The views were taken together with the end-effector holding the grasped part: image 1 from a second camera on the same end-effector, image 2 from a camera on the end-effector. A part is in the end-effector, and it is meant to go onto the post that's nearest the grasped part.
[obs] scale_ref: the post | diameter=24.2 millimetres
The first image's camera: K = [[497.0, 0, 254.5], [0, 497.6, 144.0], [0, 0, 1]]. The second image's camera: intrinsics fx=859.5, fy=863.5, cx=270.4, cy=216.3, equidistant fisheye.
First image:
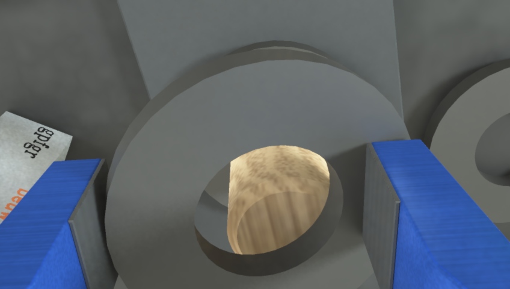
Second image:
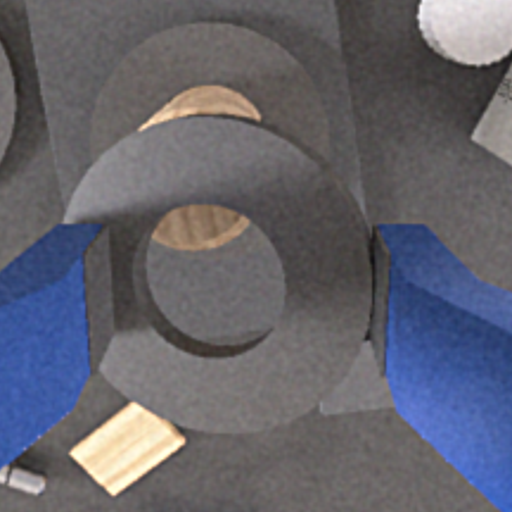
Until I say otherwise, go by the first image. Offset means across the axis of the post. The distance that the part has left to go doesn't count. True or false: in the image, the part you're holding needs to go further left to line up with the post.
False

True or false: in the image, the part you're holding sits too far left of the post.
True

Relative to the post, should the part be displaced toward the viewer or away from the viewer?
Away from the viewer

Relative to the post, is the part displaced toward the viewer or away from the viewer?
Toward the viewer

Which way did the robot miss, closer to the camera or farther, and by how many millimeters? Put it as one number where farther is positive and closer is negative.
-14 mm

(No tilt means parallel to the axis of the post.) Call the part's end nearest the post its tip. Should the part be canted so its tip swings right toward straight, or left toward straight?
Right

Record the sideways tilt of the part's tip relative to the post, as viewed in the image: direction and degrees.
Left, 13.5°
